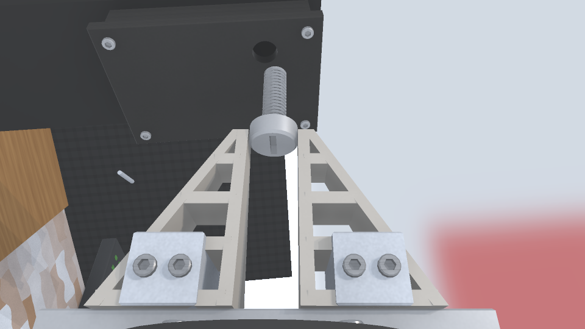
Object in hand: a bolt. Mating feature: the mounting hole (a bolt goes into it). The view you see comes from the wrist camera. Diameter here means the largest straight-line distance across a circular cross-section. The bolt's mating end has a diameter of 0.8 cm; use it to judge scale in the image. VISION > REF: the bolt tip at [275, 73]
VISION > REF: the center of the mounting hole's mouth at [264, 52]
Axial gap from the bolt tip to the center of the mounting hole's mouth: 10 mm
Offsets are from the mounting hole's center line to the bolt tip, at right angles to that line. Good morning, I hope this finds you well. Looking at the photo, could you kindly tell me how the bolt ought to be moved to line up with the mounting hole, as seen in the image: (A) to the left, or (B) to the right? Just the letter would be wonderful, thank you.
A
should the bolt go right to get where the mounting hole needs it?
no
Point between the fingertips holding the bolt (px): [273, 136]
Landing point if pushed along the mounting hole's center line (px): [273, 57]
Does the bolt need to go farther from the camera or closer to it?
Closer to the camera, by 3 mm.
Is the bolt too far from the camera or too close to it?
Too far from the camera, by 3 mm.
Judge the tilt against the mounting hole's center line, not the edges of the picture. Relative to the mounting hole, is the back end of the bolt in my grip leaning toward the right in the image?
No
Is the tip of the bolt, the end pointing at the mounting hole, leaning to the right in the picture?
Yes
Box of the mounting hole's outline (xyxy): [252, 41, 277, 62]
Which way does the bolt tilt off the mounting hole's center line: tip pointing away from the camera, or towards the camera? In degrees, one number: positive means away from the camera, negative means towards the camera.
-11
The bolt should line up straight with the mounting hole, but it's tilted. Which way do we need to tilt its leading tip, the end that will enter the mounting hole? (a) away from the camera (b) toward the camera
a
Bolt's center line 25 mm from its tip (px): [273, 133]
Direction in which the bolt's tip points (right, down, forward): [0.00, -0.86, 0.51]
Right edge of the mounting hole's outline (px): [277, 51]
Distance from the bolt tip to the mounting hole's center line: 4 mm
